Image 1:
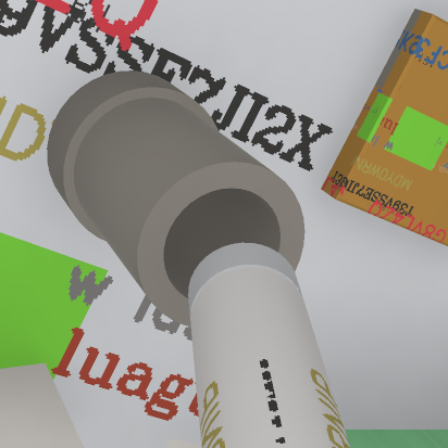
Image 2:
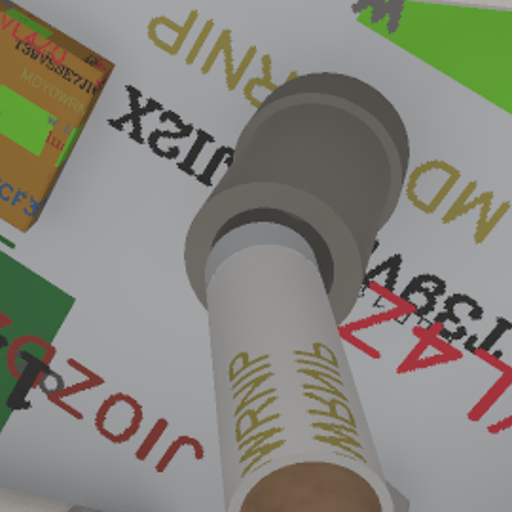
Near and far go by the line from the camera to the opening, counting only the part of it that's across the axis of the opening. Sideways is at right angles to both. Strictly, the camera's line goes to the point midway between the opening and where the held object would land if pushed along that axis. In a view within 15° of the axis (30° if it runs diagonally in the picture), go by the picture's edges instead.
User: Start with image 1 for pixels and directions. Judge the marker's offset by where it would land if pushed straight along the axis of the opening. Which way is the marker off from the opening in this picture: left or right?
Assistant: left
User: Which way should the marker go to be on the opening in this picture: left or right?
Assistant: right
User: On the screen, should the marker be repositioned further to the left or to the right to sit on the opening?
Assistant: It should be repositioned further to the right.
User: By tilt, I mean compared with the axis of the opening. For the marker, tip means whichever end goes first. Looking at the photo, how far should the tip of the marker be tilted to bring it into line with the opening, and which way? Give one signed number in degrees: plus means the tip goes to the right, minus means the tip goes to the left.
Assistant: -14°
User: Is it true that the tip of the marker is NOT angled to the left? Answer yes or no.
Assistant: yes
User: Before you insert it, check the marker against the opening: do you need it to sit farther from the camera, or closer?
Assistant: Closer
